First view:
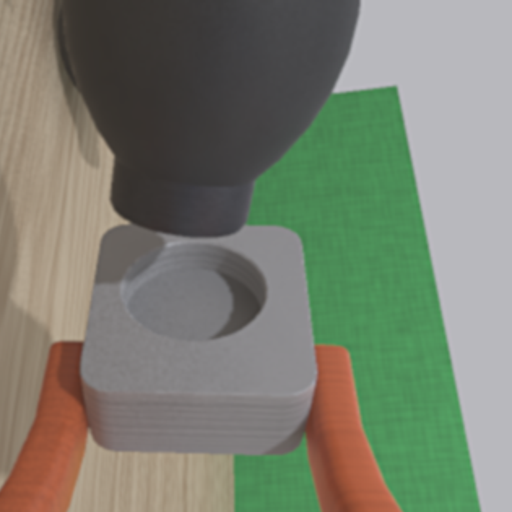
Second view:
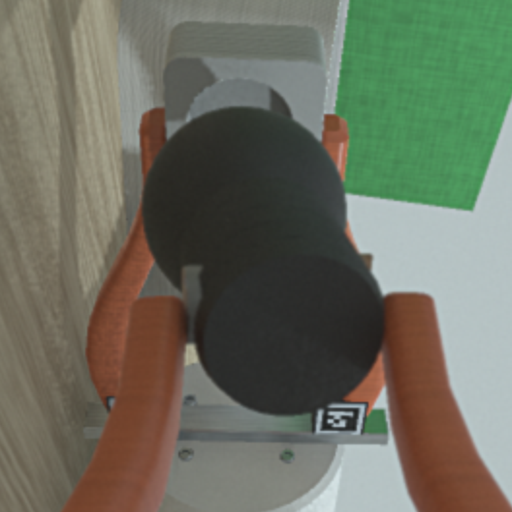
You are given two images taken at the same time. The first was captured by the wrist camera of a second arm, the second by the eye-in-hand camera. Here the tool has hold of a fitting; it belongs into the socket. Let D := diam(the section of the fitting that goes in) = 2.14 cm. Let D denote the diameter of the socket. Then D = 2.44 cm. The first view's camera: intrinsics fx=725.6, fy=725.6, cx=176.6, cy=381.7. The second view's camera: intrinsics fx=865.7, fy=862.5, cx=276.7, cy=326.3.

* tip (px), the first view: [177, 213]
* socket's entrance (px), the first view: [194, 287]
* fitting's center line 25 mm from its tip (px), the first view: [205, 35]
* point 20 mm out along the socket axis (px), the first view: [195, 188]
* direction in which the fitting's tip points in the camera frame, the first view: [-0.15, 0.85, 0.51]
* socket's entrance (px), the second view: [240, 126]
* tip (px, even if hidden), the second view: [226, 167]
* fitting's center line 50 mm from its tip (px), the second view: [261, 254]
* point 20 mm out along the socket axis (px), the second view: [238, 178]
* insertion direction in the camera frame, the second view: [-0.01, -0.73, 0.69]
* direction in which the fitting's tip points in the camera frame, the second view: [-0.17, -0.46, 0.87]
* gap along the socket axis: 0.016 m
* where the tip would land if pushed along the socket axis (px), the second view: [228, 127]
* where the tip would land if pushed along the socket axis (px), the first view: [178, 289]
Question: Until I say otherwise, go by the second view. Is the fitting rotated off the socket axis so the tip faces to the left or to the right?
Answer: left
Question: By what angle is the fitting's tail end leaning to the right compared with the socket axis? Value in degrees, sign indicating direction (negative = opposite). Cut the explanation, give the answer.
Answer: +8
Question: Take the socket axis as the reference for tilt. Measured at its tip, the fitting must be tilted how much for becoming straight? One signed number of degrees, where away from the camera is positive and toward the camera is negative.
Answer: -20°
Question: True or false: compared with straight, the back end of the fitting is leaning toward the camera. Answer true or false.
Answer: true
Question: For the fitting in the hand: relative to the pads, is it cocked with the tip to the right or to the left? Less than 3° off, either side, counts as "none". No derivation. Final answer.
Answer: left
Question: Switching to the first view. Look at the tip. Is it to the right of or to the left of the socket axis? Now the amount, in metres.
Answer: left, 0.003 m
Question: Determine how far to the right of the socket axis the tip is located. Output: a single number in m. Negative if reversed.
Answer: -0.003
